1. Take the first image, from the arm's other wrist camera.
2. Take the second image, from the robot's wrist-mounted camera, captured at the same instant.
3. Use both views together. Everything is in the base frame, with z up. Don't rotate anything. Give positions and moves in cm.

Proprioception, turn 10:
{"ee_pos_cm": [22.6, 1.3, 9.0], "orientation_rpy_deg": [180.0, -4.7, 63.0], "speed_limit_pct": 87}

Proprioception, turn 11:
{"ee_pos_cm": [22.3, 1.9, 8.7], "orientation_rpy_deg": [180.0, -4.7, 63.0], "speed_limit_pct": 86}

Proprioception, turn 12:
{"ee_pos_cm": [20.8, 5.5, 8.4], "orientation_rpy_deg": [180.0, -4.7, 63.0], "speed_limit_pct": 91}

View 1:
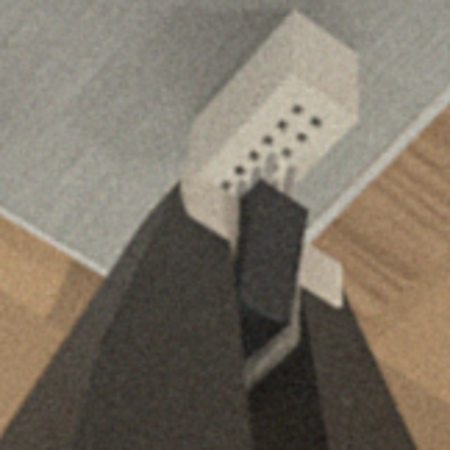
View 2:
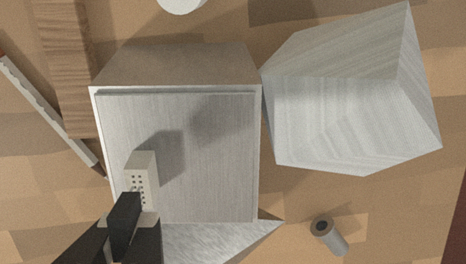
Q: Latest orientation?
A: [180.0, -4.7, 63.0]
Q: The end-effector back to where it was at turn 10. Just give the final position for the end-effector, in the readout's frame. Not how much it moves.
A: [22.6, 1.3, 9.0]
